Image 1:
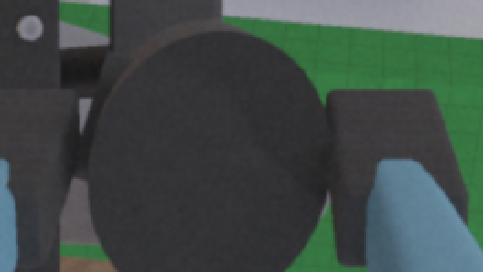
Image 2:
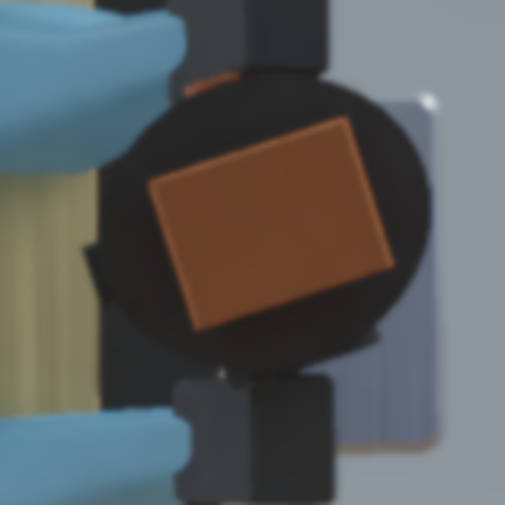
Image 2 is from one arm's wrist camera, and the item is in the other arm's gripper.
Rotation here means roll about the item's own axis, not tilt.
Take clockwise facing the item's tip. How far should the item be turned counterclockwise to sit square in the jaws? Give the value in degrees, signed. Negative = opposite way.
-17

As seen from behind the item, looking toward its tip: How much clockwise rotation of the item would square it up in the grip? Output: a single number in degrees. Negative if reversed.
-17

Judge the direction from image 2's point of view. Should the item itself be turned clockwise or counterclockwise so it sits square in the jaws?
Clockwise

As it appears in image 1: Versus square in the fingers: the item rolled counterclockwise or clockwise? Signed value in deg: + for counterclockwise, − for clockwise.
-17
